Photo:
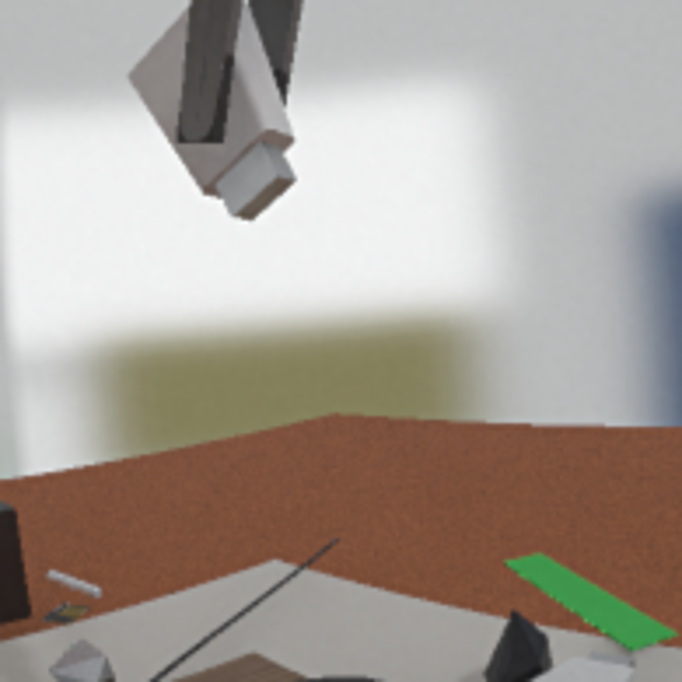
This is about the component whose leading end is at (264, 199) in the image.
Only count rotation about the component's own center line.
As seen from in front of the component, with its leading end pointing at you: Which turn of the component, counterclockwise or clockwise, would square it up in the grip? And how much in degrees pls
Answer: counterclockwise, 5 deg
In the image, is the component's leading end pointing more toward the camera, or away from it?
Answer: toward
